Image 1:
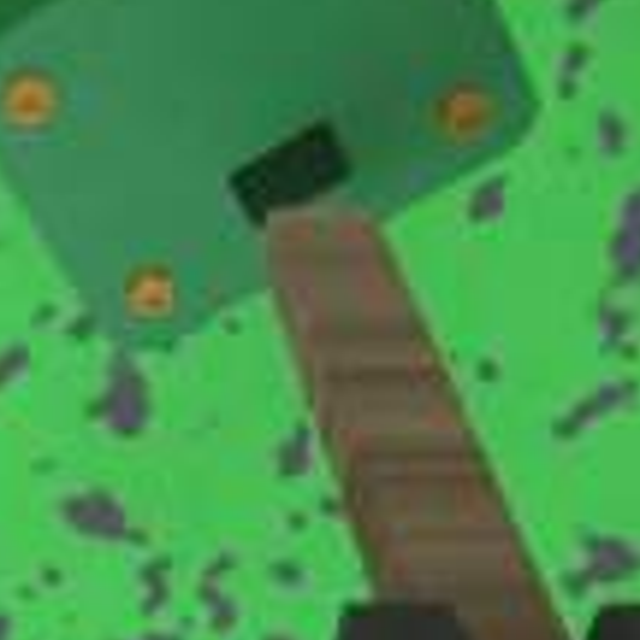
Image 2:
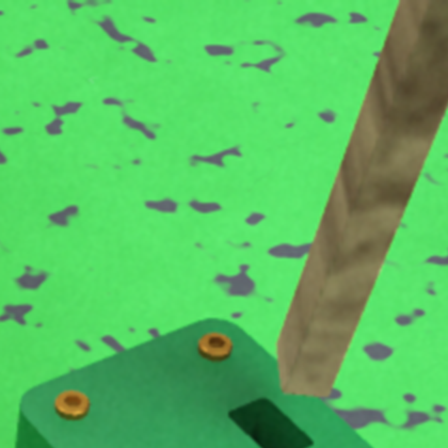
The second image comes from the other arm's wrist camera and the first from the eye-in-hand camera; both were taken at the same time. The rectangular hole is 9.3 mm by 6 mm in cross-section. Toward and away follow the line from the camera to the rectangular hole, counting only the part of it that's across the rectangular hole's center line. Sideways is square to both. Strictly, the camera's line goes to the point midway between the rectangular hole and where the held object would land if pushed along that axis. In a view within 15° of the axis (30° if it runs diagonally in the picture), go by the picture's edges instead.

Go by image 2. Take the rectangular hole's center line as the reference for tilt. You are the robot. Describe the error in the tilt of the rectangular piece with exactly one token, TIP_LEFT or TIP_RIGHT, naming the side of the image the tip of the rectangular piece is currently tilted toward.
TIP_LEFT
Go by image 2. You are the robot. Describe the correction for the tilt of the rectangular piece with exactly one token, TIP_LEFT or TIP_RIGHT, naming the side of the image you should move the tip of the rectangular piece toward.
TIP_RIGHT
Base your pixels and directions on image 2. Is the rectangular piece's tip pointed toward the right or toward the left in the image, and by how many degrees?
Toward the left, 3°
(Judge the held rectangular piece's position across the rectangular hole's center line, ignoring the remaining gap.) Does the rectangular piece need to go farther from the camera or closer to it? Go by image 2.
Closer to the camera, by 1.2 mm.
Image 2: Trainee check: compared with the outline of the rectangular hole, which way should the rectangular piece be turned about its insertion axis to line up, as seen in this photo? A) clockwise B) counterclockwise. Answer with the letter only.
B
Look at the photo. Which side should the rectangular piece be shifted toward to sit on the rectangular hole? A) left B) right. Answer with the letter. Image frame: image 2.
A
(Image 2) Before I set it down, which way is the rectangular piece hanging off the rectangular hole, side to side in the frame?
Right
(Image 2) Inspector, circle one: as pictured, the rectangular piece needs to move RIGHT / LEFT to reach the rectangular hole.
Left
